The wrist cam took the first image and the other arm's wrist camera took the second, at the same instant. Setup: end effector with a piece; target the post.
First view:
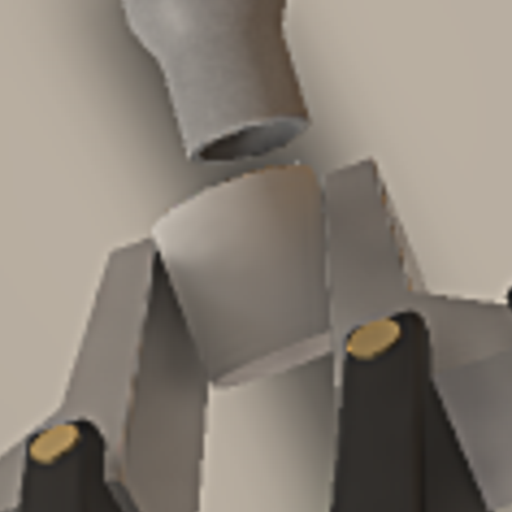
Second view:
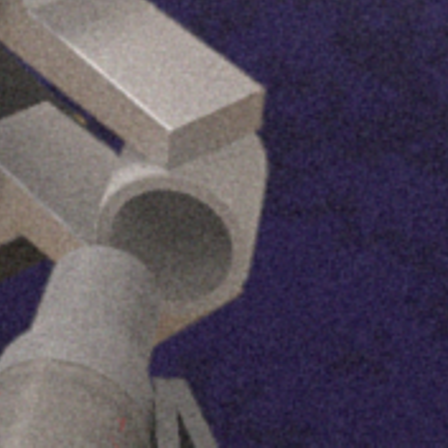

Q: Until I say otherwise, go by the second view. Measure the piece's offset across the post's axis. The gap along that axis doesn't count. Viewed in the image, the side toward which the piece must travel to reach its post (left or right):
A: Left
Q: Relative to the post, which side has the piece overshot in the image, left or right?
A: Right
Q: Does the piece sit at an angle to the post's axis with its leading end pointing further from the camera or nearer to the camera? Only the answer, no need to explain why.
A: Nearer
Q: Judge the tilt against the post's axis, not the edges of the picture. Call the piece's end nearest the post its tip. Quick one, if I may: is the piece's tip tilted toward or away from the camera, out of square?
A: Toward
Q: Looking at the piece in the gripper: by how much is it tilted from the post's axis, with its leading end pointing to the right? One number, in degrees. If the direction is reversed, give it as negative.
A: -1.4
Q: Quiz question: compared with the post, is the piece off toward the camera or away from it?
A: Toward it
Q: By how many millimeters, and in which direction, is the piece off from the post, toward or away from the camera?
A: 6.1 mm toward the camera
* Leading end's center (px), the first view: (232, 200)
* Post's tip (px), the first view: (250, 142)
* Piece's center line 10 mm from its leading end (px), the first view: (265, 283)
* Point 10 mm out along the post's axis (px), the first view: (276, 231)
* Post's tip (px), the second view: (106, 291)
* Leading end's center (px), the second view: (170, 246)
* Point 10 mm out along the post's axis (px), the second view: (123, 235)
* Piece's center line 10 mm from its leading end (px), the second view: (184, 198)
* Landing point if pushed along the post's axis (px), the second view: (165, 267)
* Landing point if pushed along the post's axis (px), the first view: (222, 168)
